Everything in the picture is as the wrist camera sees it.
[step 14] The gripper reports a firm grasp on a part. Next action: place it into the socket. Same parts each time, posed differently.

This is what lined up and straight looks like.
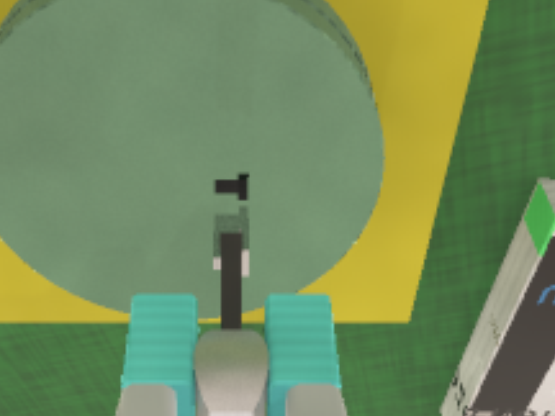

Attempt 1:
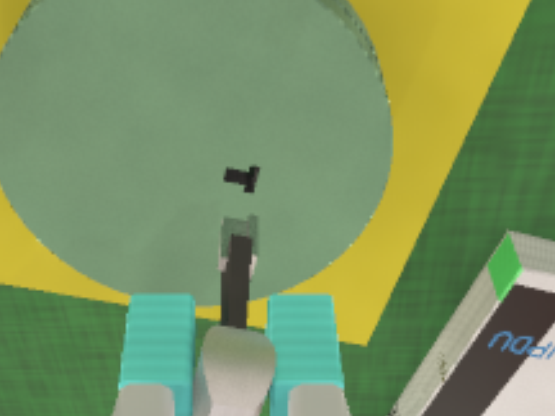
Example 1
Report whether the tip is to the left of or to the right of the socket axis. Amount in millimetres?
0 mm
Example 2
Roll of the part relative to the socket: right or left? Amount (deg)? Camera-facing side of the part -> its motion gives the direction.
0°
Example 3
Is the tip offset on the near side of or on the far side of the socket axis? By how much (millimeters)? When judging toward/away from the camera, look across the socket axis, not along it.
0 mm
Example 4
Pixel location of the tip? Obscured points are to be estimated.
(238, 225)
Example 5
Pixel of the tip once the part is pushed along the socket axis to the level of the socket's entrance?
(240, 177)
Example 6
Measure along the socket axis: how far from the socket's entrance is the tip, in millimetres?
15 mm
